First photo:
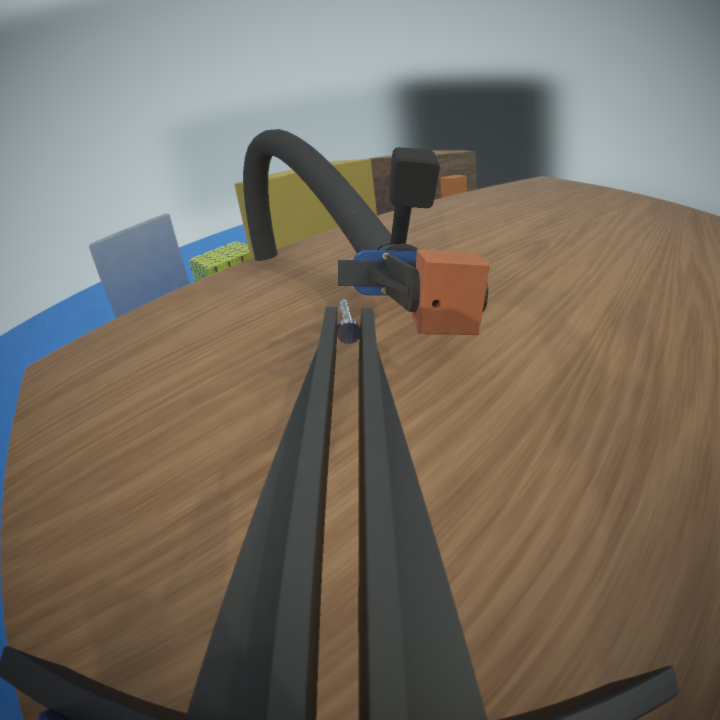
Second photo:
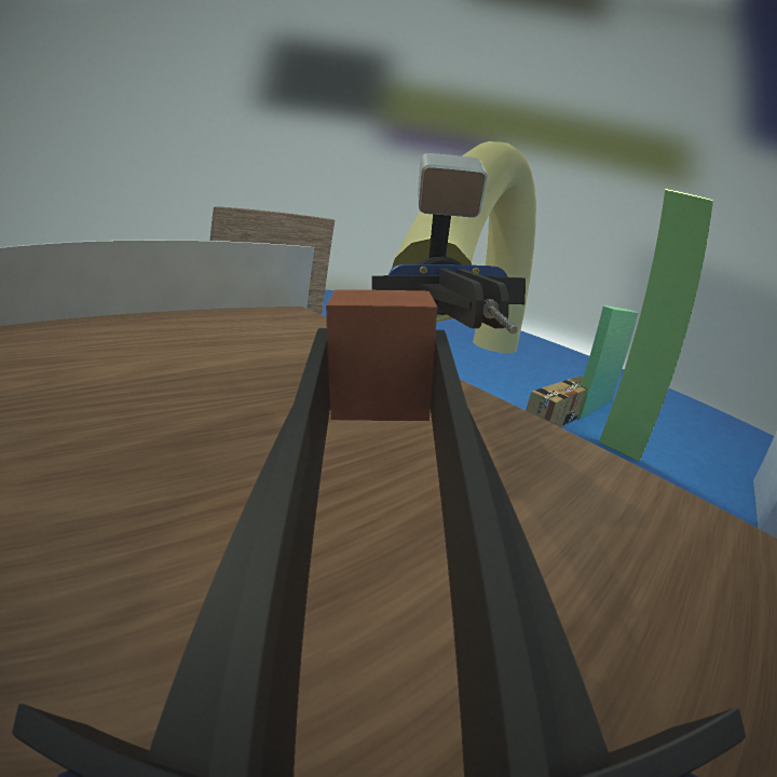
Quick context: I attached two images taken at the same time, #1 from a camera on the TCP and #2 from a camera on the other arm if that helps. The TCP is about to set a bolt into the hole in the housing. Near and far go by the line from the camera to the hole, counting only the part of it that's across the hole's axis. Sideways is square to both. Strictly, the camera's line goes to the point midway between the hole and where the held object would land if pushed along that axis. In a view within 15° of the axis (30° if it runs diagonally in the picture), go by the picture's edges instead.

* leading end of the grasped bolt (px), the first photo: (343, 303)
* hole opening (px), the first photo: (436, 303)
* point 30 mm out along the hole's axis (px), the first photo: (455, 337)
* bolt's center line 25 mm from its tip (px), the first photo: (348, 331)
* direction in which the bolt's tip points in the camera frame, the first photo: [-0.10, -0.45, 0.89]
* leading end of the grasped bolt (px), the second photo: (513, 330)
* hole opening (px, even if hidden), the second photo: (405, 348)
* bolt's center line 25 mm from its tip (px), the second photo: (489, 308)
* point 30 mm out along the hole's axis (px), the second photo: (401, 319)
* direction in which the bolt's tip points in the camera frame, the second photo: [0.09, 0.44, -0.90]
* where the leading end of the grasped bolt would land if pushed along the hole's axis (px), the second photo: (523, 340)
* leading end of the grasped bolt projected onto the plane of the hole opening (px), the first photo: (344, 293)
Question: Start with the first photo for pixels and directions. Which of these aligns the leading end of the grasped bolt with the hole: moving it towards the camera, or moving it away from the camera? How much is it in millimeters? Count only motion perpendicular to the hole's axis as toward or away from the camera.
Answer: away, 15 mm
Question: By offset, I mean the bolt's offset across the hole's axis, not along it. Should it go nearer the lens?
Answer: No
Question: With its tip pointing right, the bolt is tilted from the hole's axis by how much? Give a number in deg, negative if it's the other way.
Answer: -4
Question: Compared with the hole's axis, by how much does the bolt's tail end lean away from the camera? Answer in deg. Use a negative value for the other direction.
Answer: 0
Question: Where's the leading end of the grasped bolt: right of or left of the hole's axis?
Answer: left
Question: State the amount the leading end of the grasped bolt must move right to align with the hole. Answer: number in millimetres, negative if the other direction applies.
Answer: 33
